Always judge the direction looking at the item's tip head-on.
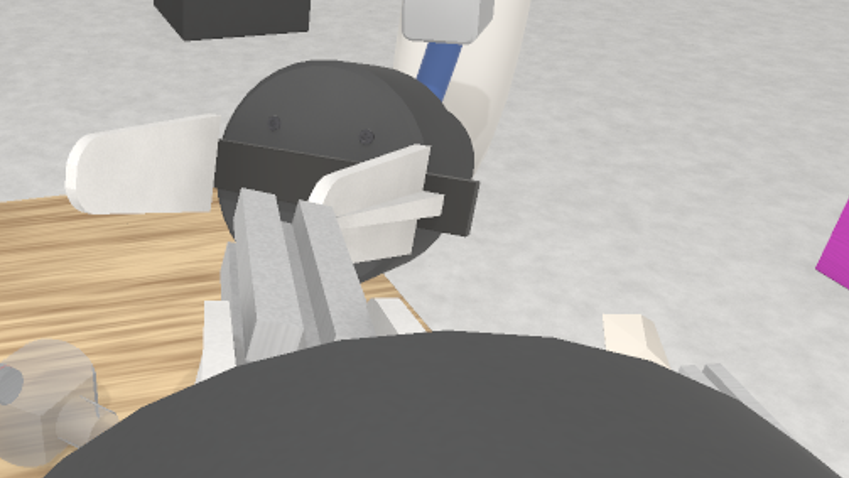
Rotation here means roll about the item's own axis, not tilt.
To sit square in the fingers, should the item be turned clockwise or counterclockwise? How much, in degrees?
clockwise, 13°
